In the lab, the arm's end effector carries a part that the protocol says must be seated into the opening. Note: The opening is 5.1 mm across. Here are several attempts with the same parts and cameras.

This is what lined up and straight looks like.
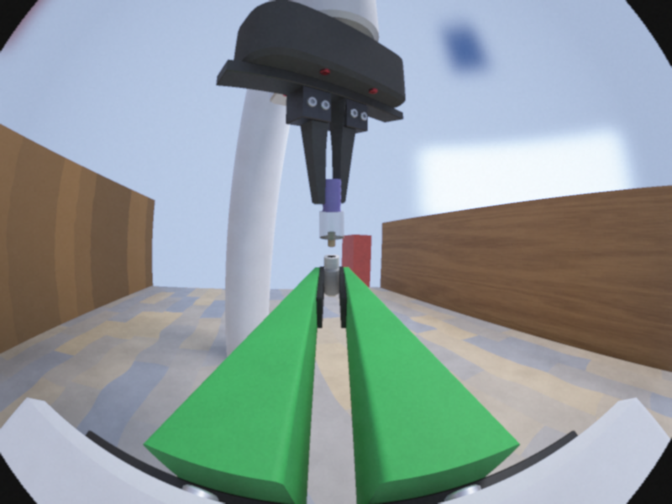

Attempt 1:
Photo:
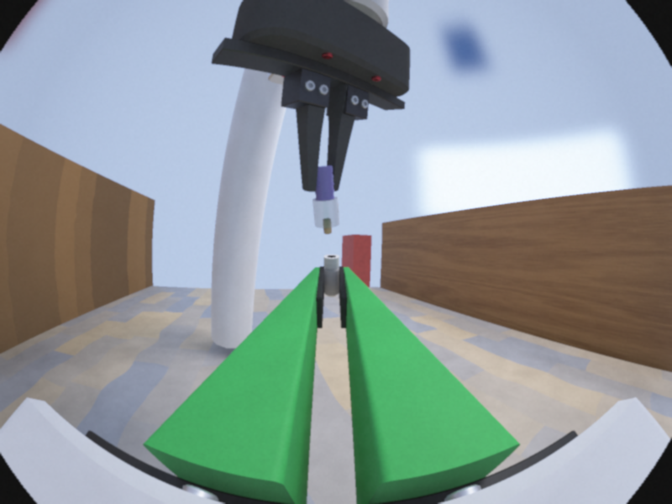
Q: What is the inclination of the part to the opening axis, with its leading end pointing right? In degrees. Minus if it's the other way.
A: 4
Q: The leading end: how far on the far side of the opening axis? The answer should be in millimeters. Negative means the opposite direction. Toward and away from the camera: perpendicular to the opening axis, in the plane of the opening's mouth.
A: 2
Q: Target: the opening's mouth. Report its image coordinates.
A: [331, 256]
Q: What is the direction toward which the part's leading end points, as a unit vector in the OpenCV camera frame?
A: [0.07, 0.91, 0.40]

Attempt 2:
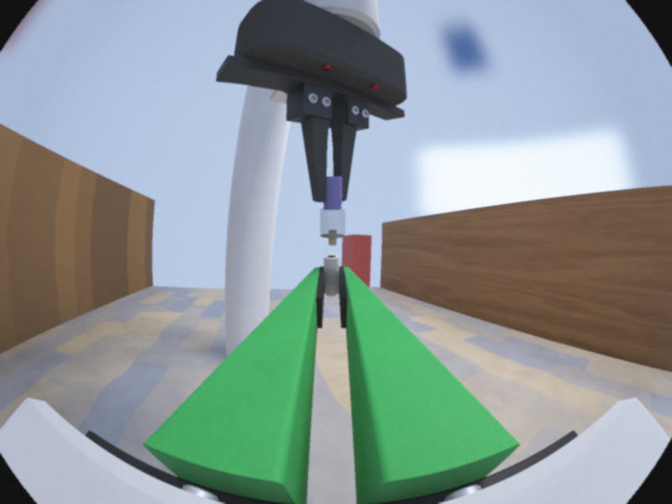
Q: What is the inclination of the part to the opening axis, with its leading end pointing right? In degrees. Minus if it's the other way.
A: 0
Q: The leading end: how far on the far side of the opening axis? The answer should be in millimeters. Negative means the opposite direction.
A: -2
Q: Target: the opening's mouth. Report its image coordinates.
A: [331, 256]
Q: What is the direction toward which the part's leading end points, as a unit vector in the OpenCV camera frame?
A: [0.00, 0.97, 0.26]
